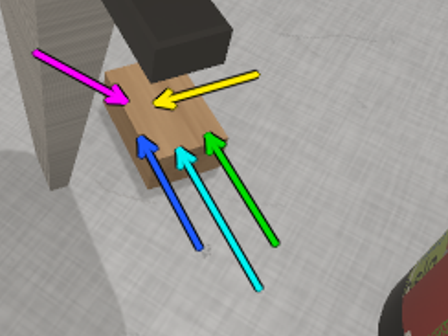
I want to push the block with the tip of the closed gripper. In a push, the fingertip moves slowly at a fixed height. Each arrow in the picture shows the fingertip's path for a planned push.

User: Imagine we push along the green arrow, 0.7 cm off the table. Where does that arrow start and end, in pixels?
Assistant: From (275, 243) to (208, 136)

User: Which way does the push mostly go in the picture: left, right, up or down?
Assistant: up

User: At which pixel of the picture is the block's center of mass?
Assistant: (161, 118)

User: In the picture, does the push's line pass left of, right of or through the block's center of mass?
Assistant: Right of it

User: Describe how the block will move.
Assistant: It slides, and turns counterclockwise by about 20° (seen from above).
